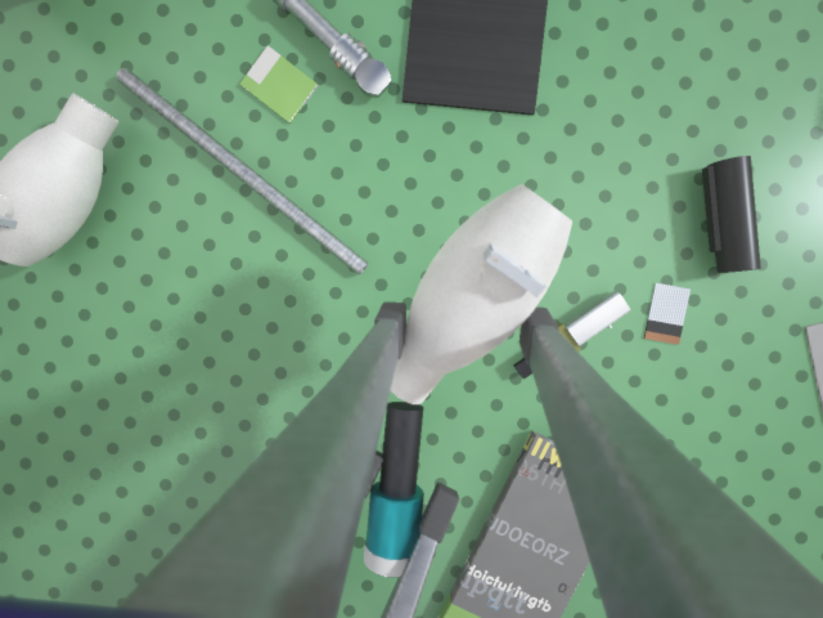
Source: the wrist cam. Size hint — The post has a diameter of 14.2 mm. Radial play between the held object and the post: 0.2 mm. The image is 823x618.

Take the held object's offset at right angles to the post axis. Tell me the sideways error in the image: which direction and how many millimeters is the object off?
Left, 1.7 mm

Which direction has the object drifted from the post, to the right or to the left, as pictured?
It has drifted to the left.

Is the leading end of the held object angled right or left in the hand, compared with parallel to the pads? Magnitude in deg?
Left, 33.8°

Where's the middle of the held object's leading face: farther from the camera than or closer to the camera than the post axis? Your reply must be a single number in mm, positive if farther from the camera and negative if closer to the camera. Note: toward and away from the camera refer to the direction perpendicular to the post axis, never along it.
0.1

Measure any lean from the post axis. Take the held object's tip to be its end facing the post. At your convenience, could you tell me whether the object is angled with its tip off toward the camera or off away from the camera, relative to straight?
Away

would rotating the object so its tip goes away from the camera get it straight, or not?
no
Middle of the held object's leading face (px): (402, 385)
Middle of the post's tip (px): (405, 405)
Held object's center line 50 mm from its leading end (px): (482, 283)
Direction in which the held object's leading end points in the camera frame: [-0.56, 0.76, 0.34]
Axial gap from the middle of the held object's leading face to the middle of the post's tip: 7.9 mm
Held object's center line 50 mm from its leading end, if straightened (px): (415, 254)
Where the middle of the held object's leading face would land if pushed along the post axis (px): (401, 405)
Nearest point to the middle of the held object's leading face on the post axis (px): (407, 385)
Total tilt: 35.8°
